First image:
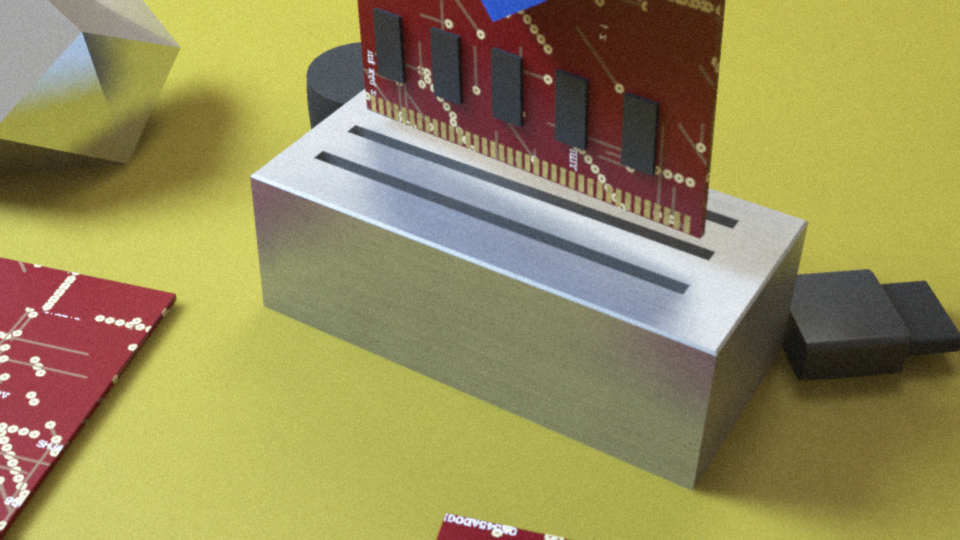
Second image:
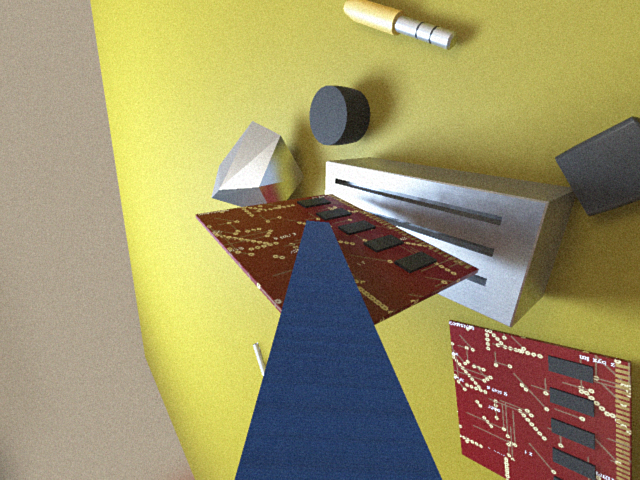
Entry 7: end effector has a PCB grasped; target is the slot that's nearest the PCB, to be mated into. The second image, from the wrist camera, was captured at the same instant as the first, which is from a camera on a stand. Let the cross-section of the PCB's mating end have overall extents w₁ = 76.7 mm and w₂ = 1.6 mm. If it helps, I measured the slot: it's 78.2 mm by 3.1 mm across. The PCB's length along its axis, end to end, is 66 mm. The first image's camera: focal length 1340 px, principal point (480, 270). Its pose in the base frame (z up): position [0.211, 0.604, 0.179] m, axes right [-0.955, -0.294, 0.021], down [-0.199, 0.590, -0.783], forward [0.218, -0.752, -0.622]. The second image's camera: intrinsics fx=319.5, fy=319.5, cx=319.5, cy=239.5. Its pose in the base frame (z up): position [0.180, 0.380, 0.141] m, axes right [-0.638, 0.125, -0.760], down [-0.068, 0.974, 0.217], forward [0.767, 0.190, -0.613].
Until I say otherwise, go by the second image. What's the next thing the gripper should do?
Swing the PCB's tail end 3 degrees towards the camera, pivoting on its leading end. Twist it 7 degrees counterclockwise, as seen from its tail end. Then guide it straight in.
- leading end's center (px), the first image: (523, 168)
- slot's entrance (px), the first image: (520, 188)
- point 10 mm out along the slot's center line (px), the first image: (523, 144)
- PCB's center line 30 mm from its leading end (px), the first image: (521, 22)
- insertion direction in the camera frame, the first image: [-0.02, 0.78, 0.62]
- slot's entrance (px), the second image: (397, 222)
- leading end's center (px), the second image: (390, 225)
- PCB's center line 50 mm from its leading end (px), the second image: (285, 252)
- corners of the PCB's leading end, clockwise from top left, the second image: (334, 194), (474, 266), (473, 270), (334, 197)
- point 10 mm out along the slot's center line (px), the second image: (381, 227)
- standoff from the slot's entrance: 4.8 mm
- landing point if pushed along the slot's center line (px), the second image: (397, 223)
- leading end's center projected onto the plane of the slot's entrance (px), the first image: (522, 189)

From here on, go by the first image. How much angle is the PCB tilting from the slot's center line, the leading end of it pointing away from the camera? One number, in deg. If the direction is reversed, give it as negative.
-1
